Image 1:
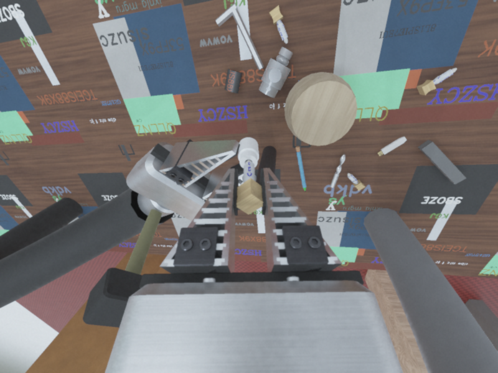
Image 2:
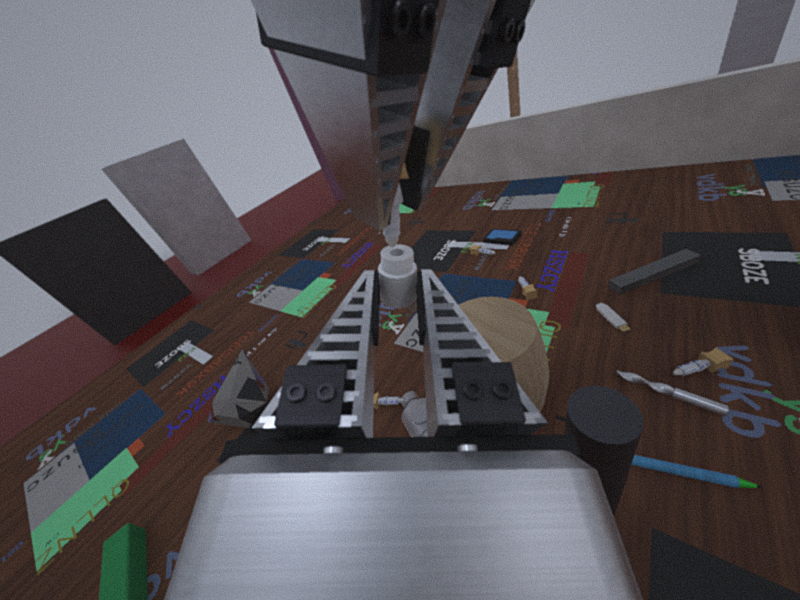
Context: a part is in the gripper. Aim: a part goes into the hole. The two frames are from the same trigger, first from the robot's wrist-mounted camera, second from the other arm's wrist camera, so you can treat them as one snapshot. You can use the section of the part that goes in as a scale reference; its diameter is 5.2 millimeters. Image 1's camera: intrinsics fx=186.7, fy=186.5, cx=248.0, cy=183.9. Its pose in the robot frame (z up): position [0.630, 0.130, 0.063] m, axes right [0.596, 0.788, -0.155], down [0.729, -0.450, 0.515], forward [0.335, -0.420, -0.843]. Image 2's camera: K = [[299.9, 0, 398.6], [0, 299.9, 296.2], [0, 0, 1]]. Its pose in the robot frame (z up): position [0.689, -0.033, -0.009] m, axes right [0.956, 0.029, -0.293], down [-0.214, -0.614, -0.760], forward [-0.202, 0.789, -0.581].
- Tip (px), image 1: [248, 161]
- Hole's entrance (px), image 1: [248, 162]
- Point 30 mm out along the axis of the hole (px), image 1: [249, 190]
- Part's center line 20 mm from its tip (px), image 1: [249, 179]
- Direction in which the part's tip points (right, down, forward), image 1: [-0.01, -0.69, 0.72]
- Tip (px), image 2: [392, 245]
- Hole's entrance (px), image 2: [396, 252]
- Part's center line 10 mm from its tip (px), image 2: [391, 223]
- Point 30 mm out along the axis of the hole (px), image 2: [394, 178]
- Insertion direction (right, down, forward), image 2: [0.02, 0.79, 0.62]
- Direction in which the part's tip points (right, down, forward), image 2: [0.03, 0.79, 0.61]
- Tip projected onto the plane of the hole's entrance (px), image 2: [392, 250]
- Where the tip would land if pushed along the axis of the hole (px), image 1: [248, 159]
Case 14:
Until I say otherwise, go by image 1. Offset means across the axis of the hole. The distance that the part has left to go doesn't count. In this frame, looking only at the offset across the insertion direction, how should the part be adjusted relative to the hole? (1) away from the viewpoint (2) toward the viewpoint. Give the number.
1
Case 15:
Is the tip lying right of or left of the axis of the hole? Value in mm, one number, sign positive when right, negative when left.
0
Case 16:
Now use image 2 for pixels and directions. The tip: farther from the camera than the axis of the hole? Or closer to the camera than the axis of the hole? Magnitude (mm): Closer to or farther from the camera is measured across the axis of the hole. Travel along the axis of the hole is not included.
2 mm farther
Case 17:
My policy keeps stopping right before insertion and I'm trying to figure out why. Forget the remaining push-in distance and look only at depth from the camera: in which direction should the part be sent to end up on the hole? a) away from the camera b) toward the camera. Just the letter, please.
b
